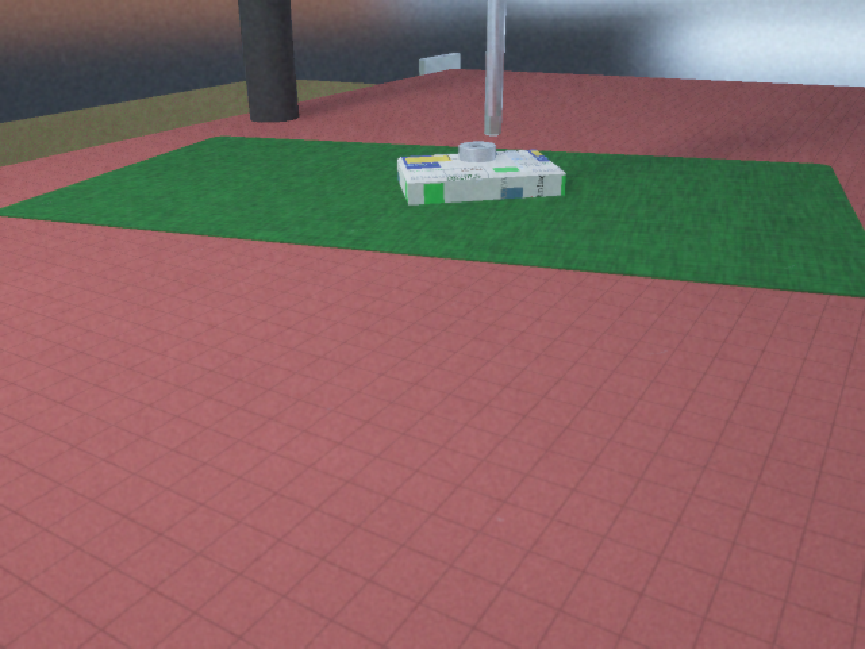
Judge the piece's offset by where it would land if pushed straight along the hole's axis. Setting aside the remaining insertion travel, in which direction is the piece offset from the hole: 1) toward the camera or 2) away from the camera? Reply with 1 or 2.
1

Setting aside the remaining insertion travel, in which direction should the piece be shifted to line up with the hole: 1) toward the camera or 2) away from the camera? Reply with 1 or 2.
2

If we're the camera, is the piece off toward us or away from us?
toward us

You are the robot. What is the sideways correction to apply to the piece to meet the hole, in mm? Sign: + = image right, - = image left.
-8 mm

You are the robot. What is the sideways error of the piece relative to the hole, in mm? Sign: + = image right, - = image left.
+8 mm
